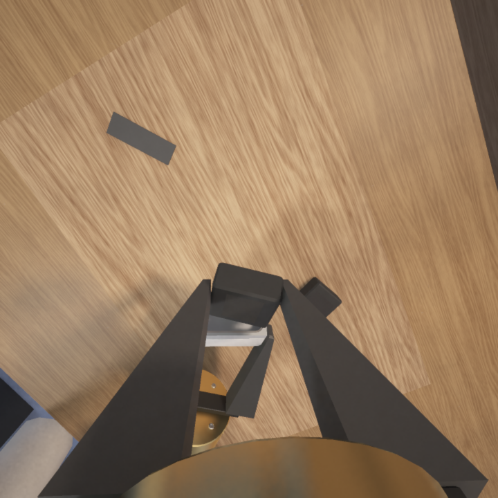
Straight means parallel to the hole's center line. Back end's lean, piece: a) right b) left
a
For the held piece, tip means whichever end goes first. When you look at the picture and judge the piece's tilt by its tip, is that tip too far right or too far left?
The tip is too far left.
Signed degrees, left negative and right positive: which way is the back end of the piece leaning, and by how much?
+6°
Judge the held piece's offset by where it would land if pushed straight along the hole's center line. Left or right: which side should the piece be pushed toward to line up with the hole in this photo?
left
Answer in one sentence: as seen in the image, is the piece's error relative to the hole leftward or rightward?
Its error is rightward.
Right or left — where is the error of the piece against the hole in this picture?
Right
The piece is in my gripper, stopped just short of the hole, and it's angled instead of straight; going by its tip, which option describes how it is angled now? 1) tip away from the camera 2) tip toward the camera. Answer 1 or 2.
2
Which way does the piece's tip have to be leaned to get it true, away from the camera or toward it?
Away
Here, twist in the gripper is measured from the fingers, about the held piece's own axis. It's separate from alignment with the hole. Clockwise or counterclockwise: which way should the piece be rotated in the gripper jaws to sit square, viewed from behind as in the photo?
Counterclockwise
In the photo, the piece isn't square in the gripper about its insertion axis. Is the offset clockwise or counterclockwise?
Clockwise
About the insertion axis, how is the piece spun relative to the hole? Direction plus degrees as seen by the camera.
CW 12°
